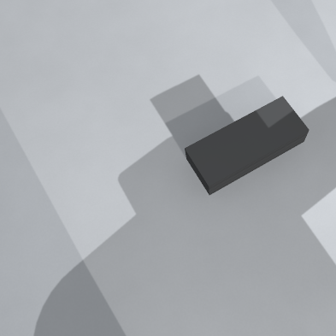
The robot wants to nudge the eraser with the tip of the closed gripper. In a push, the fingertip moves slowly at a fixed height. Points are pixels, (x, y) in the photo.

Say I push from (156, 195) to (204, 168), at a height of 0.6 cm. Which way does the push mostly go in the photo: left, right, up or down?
right

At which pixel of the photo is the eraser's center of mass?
(246, 144)

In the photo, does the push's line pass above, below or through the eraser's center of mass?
Through it

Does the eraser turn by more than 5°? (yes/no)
no
